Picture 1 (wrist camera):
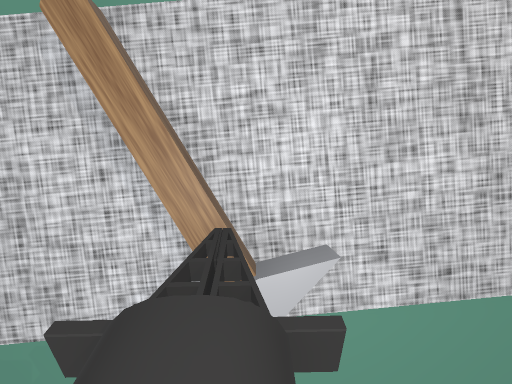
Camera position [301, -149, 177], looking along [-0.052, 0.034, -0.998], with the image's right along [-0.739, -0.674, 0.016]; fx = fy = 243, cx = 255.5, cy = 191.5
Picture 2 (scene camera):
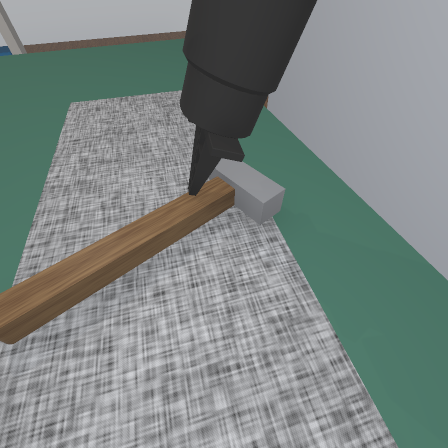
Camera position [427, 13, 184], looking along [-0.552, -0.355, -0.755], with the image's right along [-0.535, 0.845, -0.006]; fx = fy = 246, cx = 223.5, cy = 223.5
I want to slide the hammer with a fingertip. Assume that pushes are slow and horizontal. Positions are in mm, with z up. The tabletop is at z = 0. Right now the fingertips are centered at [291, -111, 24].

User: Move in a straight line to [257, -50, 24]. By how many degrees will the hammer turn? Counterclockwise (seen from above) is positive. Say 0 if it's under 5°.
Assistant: 17
